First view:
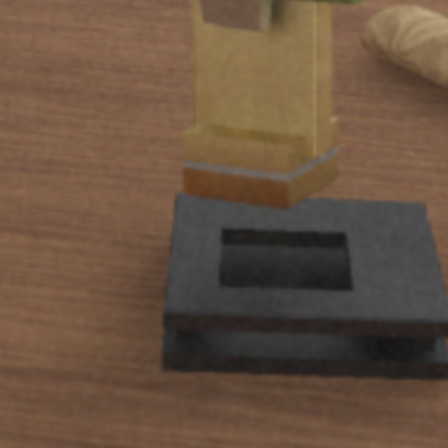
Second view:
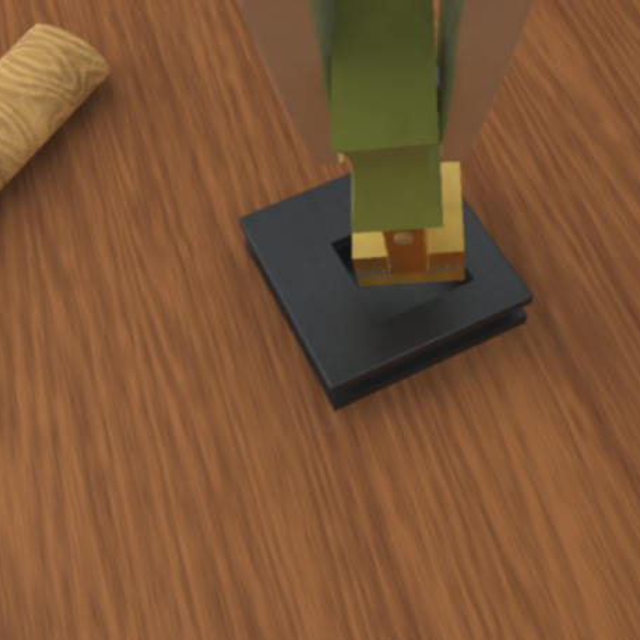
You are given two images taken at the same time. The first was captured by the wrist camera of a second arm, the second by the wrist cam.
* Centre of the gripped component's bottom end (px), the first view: x=261, y=187
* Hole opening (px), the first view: x=285, y=258
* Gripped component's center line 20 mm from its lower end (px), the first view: x=261, y=62
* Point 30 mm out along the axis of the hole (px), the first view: x=294, y=79
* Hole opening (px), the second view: x=401, y=261
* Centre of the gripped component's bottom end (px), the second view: x=410, y=239
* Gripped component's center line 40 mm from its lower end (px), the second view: x=388, y=68
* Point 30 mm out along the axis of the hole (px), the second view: x=404, y=145
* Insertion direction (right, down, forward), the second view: [0.02, 0.42, 0.91]
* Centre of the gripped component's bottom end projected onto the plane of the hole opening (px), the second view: x=409, y=278
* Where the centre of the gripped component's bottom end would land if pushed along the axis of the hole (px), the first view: x=258, y=256
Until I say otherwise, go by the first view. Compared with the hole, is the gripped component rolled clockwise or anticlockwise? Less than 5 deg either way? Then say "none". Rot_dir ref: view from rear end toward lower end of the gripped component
Clockwise
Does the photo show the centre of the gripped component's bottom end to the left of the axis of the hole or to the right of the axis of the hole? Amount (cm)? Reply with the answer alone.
Left, 0.42 cm
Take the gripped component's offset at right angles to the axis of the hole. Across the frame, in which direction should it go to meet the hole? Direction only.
right
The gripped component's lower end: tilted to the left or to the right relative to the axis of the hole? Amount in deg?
Right, 3 deg
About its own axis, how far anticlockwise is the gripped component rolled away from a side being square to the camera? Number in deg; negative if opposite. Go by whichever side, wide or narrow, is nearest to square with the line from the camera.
-26
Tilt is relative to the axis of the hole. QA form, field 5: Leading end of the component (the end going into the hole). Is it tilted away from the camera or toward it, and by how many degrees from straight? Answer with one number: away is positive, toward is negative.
-7°
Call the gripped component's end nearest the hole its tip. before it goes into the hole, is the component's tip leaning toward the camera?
yes
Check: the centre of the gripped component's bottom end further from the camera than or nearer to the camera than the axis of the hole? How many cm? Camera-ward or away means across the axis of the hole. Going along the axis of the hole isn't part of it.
Further, 0.05 cm
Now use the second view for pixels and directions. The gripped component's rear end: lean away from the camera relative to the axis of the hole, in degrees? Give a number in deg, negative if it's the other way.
-6
